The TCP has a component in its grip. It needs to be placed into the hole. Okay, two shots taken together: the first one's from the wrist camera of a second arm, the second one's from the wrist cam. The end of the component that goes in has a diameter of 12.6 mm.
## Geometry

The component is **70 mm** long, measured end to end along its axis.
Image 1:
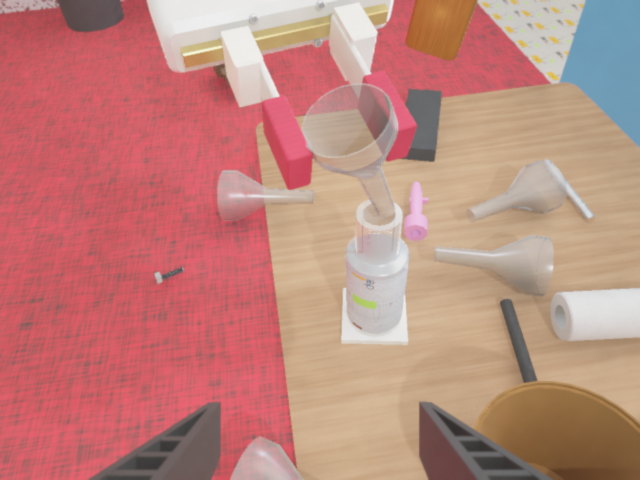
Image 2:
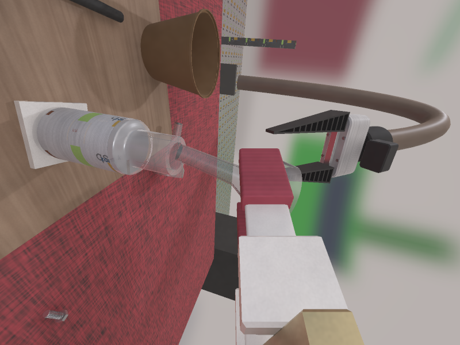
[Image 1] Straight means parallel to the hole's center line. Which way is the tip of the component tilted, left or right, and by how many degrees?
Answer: Right, 15 degrees
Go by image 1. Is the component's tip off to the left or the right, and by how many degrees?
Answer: The right, 15°
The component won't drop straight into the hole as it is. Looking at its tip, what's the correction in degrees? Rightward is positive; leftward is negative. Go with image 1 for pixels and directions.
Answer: -15°
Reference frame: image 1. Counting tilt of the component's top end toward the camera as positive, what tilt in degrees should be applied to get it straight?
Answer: -15°
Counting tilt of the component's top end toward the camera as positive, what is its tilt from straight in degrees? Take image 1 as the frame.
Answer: 15°
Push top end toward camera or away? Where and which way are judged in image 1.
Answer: away
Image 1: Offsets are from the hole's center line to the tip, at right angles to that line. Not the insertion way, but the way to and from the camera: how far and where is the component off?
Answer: 1.9 mm too far from the camera
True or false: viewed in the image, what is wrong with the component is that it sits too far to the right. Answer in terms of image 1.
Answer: True
